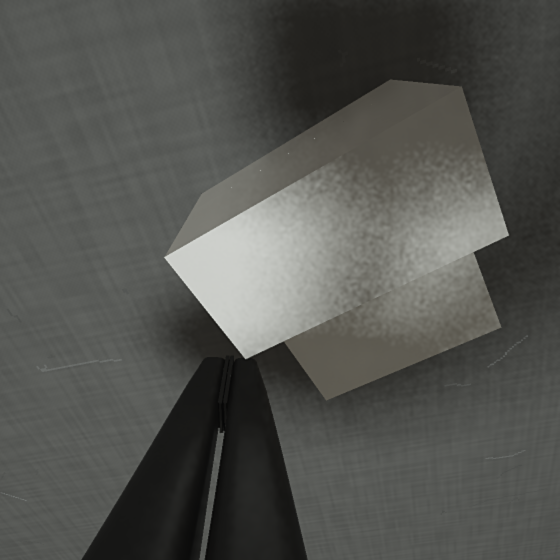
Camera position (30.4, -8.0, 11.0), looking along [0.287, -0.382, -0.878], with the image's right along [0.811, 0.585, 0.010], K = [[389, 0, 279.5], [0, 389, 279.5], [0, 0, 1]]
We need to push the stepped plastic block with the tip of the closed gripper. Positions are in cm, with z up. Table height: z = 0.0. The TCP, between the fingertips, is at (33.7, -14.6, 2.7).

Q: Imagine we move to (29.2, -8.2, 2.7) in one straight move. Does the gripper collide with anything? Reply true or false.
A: true

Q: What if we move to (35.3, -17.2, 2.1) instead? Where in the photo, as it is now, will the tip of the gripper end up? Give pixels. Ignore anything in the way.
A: (231, 428)

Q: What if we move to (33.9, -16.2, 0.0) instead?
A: (221, 349)

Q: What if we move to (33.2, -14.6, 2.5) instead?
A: (218, 357)

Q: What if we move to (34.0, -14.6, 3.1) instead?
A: (238, 383)

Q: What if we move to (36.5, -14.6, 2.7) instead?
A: (312, 412)

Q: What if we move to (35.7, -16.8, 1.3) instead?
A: (250, 406)
